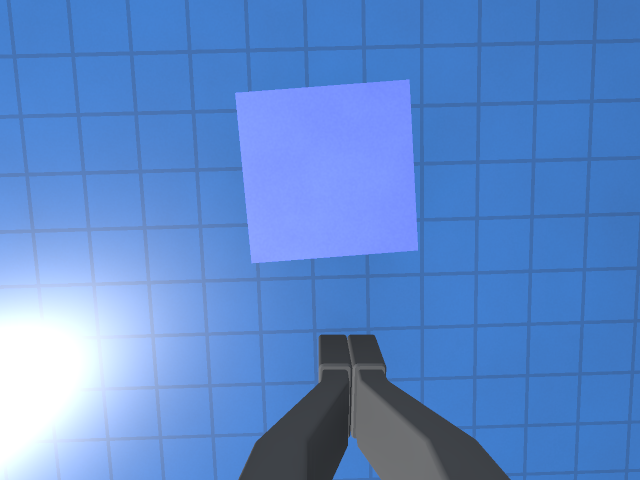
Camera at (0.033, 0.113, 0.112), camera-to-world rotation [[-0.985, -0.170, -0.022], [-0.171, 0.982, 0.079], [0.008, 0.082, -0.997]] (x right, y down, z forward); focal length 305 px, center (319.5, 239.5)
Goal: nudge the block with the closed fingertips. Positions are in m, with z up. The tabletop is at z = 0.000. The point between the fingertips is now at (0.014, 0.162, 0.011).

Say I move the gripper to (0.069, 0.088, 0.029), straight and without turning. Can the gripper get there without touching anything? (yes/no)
no

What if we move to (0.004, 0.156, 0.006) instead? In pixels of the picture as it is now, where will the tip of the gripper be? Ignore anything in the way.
(377, 348)

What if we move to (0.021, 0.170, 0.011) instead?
(323, 384)
